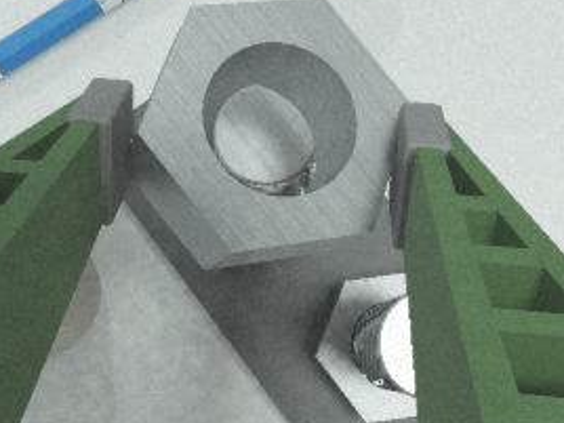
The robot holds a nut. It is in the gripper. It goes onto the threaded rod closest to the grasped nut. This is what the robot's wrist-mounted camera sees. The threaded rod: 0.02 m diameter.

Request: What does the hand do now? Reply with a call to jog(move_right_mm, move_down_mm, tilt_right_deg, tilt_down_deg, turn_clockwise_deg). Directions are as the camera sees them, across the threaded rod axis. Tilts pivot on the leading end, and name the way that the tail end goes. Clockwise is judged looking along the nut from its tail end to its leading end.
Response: jog(2.0, -10.6, -17, 3, 0)
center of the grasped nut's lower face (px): (248,151)
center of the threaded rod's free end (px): (266,133)
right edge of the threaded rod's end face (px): (315,133)
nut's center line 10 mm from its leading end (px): (266,132)
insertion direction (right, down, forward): [0.00, 0.23, 0.97]
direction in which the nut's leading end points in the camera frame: [-0.28, 0.27, 0.92]
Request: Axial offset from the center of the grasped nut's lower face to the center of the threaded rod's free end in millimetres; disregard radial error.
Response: Hard to tell when looking along the axis: about 30 to 48 mm. A side view would help.
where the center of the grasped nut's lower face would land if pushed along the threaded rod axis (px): (255,190)
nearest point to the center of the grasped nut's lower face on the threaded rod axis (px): (262,80)
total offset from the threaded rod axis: 10.8 mm
